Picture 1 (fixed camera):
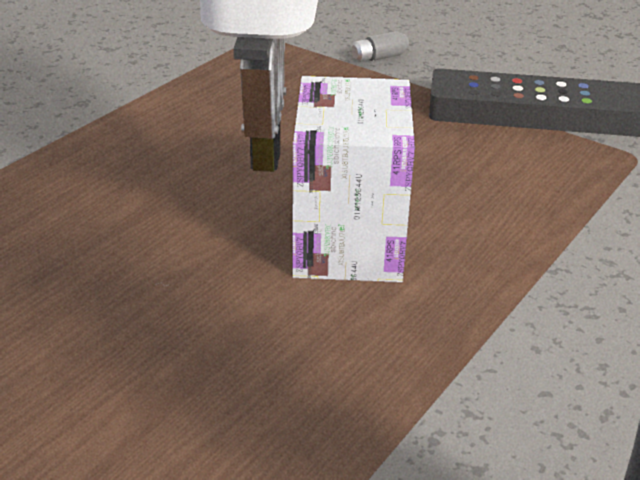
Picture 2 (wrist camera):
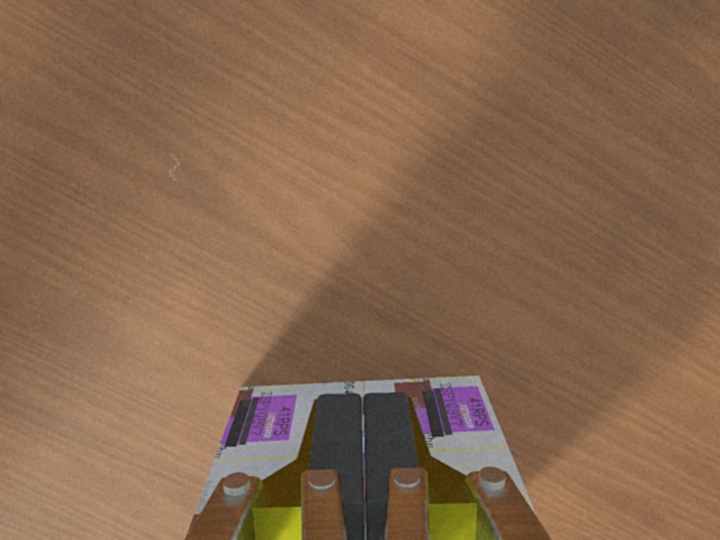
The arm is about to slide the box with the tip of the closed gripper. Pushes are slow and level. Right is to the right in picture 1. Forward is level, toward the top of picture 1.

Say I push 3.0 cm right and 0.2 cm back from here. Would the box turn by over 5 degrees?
No.
